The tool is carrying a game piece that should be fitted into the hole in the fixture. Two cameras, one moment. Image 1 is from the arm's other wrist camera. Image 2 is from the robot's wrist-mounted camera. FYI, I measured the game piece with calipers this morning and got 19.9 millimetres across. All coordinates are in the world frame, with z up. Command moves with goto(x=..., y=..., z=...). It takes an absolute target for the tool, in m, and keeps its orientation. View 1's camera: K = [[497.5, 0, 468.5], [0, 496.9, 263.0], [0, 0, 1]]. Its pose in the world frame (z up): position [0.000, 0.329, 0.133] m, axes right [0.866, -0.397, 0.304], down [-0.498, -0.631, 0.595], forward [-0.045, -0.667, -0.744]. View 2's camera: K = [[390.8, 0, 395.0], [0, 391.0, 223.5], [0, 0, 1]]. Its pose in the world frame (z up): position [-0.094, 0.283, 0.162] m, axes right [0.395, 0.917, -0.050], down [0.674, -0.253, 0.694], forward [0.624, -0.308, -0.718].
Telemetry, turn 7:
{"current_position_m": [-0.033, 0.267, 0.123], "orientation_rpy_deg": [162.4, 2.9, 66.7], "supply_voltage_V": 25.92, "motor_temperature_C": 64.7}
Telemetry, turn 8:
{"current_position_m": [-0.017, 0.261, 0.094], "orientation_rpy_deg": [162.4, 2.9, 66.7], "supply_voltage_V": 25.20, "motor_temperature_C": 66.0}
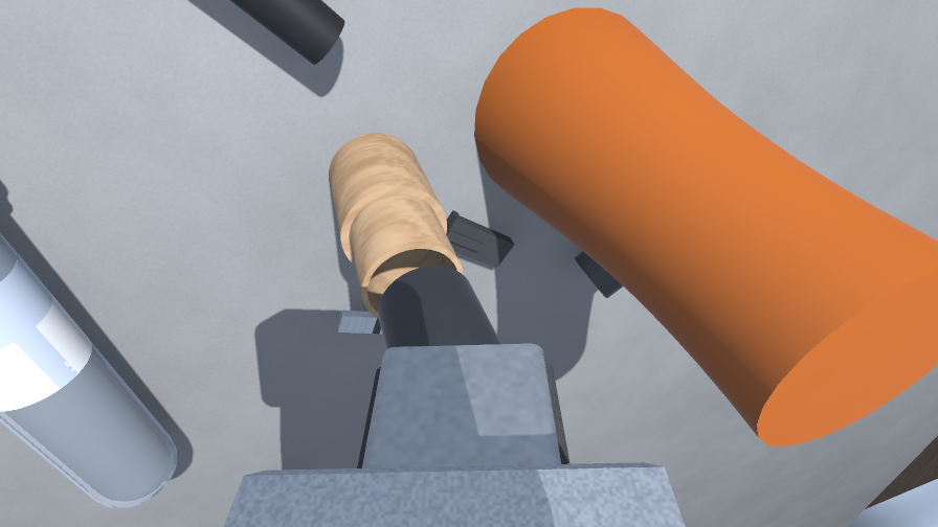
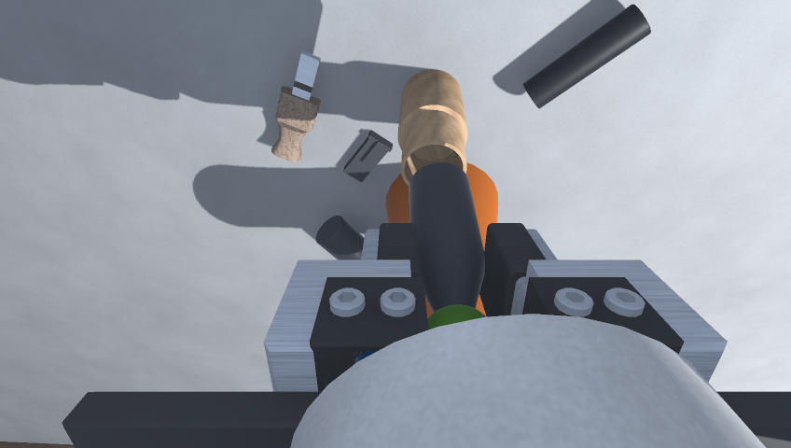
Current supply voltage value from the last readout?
25.20 V
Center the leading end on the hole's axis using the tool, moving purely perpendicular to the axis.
goto(x=-0.018, y=0.260, z=0.094)
